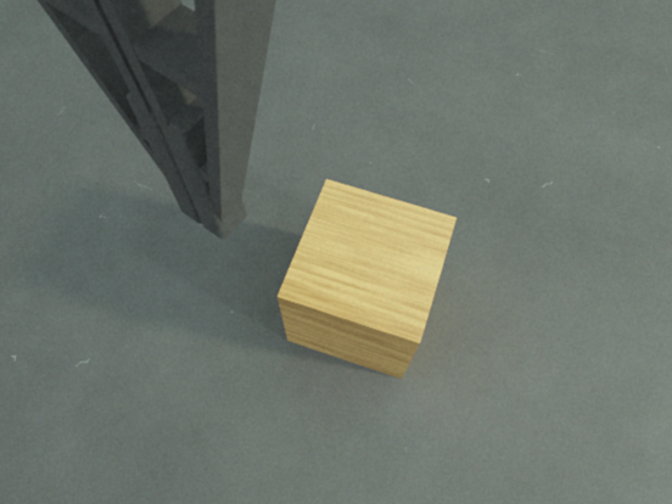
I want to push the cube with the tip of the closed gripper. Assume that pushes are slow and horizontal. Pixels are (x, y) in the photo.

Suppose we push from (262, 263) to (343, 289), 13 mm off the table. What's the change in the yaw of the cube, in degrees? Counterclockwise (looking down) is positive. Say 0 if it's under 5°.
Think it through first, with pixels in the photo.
In the photo, it goes mostly right.
The center of mass is at (365, 283). Projected to the push's height, it's at (364, 293).
The push's line passes through the center of mass.
Pushing right, through the center of mass, slides it with almost no turn.
Answer: 0
